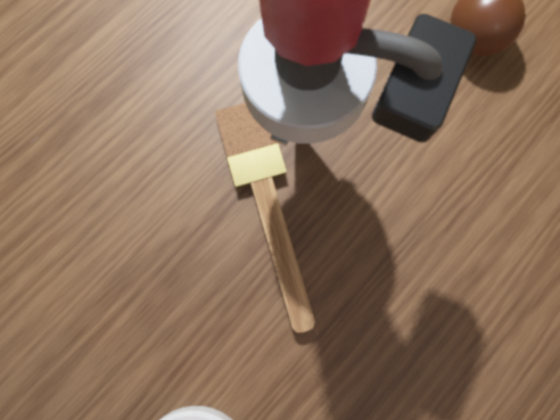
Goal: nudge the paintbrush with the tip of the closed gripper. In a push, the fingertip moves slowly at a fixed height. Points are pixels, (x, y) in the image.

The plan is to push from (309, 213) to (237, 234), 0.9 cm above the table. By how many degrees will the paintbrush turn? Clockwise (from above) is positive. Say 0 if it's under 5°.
28
